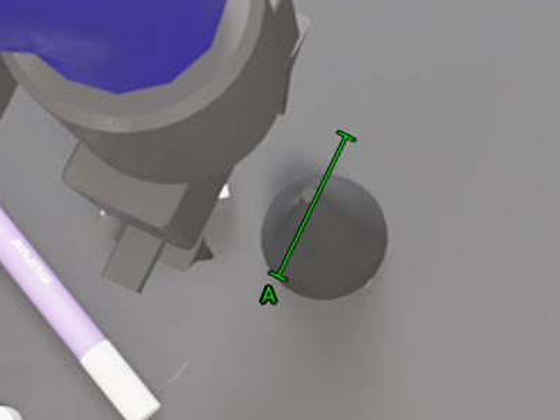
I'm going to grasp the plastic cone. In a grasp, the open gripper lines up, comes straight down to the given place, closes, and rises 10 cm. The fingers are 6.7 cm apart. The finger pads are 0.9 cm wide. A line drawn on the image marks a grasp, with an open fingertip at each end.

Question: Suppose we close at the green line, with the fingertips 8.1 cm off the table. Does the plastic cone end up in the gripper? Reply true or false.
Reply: true
